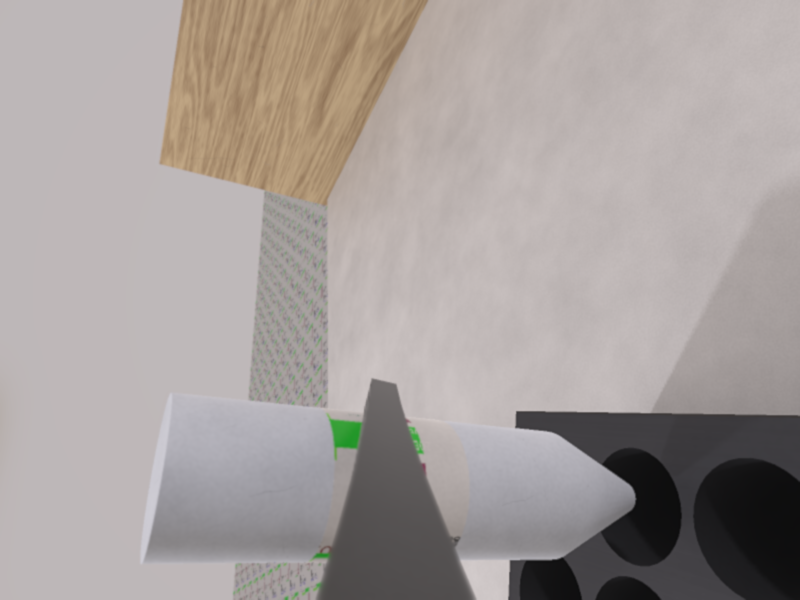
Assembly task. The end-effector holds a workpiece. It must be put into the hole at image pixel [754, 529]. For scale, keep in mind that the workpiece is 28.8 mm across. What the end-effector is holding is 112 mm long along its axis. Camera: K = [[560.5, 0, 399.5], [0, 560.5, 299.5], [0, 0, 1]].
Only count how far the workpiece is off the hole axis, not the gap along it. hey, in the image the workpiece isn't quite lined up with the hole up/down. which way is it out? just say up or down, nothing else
up
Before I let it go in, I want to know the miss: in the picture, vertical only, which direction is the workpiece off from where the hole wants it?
Up
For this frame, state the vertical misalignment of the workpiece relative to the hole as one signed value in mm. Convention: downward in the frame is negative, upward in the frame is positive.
+6.2 mm
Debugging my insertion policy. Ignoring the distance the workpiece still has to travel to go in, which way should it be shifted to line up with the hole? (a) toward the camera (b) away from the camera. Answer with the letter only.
a
